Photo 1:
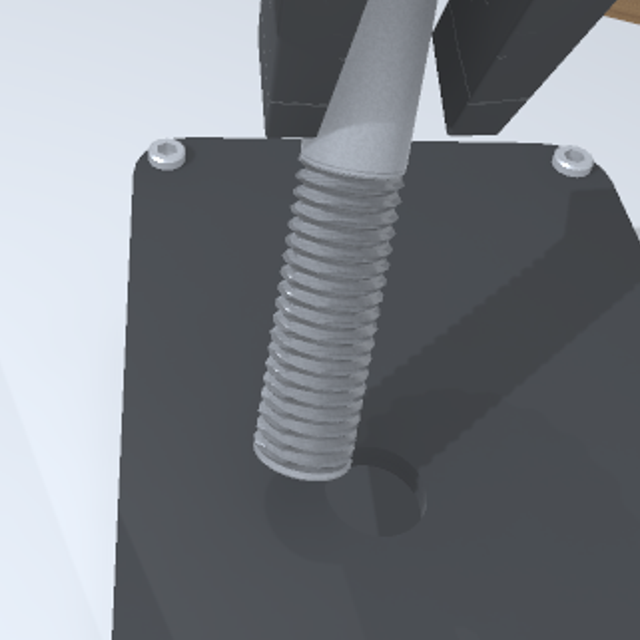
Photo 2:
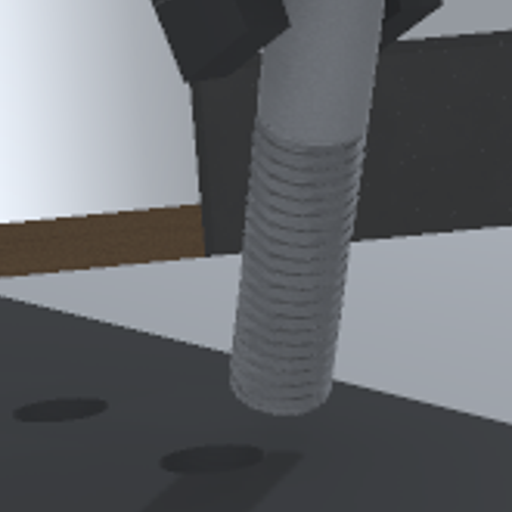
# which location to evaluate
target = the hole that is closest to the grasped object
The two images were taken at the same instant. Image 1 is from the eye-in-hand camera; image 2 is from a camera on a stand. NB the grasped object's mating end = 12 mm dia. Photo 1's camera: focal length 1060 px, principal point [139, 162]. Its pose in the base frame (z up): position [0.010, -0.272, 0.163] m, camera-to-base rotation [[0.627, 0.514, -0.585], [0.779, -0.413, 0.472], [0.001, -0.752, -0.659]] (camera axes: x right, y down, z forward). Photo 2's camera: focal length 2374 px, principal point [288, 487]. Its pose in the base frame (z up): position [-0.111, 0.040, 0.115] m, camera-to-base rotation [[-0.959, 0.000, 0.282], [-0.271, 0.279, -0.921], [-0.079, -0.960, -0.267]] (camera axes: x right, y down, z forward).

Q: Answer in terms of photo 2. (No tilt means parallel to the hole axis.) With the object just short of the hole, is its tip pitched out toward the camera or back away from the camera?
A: Back away from the camera
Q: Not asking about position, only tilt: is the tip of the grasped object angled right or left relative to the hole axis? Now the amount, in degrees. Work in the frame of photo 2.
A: 9 degrees left
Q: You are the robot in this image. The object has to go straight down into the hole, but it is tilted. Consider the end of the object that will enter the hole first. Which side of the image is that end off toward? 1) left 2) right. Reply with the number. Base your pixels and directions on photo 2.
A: 1
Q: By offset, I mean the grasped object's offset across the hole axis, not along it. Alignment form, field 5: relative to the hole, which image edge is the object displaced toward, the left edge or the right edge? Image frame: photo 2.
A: Right edge
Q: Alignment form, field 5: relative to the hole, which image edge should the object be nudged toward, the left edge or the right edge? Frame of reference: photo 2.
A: Left edge
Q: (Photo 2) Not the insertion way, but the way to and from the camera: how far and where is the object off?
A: 5 mm too far from the camera
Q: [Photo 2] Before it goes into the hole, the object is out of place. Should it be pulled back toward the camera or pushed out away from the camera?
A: Pulled back
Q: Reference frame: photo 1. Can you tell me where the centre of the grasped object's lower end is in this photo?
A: [301, 456]
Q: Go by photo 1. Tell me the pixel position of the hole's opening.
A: [375, 490]
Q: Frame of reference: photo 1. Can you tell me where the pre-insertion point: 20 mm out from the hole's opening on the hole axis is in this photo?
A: [402, 391]
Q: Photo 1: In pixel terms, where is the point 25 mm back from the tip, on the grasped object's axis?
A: [335, 259]
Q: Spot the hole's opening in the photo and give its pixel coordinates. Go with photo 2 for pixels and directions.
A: [212, 458]
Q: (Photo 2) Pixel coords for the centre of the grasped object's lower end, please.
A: [279, 385]
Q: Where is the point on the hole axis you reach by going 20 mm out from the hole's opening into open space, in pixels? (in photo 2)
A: [196, 284]
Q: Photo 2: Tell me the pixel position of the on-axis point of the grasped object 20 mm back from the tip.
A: [297, 242]
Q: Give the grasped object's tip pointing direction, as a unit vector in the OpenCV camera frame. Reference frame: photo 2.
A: [-0.10, 0.74, 0.66]
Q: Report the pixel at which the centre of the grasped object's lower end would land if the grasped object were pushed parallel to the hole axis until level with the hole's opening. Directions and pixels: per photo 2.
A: [284, 441]
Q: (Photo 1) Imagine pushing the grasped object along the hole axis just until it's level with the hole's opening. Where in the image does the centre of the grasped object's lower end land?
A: [295, 487]
